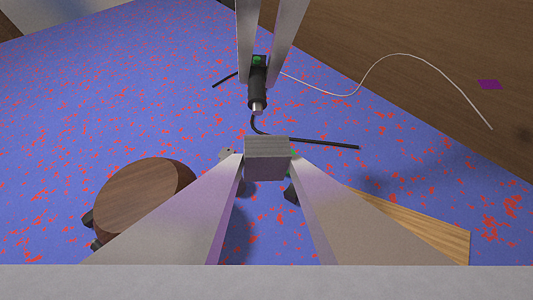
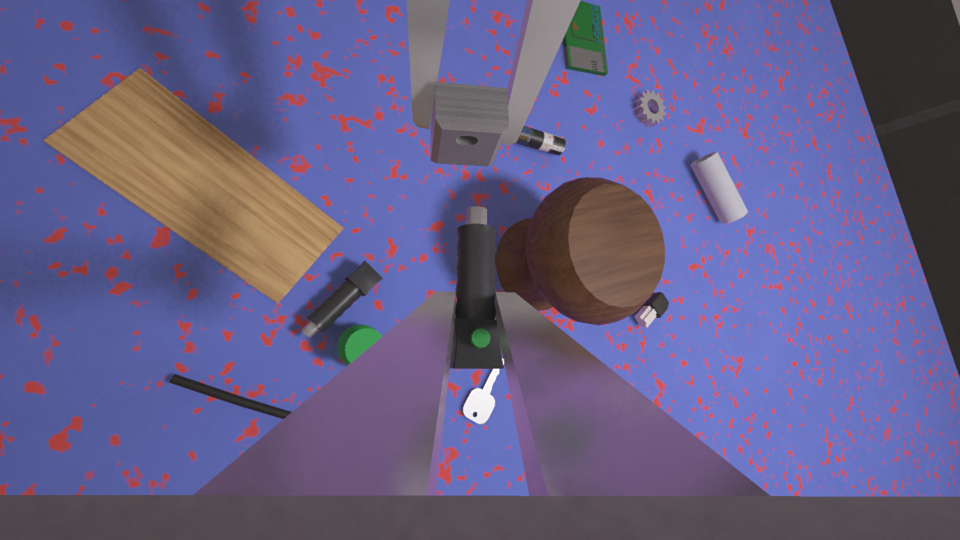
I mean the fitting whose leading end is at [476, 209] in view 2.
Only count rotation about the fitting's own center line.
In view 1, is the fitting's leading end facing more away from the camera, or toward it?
Toward
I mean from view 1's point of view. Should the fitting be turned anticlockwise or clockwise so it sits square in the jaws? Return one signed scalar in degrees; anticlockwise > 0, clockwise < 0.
-8
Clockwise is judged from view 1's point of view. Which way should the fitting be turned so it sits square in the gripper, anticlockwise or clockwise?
Clockwise
